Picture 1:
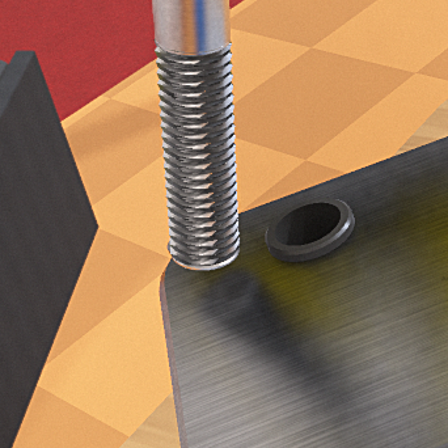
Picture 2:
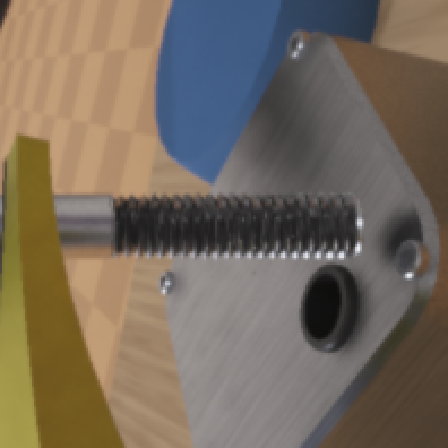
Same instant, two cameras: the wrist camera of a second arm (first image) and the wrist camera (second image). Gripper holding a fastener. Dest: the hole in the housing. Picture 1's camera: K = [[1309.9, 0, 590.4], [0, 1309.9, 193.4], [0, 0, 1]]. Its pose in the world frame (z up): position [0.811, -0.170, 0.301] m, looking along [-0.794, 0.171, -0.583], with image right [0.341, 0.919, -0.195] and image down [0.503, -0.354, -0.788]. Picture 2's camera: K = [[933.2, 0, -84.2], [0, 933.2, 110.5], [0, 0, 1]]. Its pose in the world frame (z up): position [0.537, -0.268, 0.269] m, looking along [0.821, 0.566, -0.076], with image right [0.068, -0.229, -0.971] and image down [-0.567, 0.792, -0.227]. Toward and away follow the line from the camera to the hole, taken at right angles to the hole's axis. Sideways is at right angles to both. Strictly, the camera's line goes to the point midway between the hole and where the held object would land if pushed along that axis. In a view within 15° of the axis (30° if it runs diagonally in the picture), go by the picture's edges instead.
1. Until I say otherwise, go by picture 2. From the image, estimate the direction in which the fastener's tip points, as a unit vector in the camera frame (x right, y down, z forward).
[0.99, -0.02, -0.12]

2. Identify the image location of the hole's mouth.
[322, 306]

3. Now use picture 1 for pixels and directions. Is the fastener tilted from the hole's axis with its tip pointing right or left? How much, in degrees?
left, 18 degrees

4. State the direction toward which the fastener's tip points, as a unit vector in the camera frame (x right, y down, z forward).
[-0.11, 0.85, 0.52]

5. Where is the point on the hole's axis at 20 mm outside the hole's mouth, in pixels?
[262, 114]

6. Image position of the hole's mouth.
[307, 223]

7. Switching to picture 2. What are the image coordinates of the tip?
[353, 225]

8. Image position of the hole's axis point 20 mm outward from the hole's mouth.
[198, 278]

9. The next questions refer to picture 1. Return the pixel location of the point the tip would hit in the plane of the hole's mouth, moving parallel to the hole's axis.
[211, 265]

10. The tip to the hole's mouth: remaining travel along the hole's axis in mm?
2 mm

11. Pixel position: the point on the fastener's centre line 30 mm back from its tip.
[194, 69]

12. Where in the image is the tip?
[205, 252]

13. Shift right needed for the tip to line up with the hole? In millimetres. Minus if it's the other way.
15

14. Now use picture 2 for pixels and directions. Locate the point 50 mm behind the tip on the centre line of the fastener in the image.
[7, 226]

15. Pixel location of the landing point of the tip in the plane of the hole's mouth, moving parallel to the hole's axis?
[369, 229]
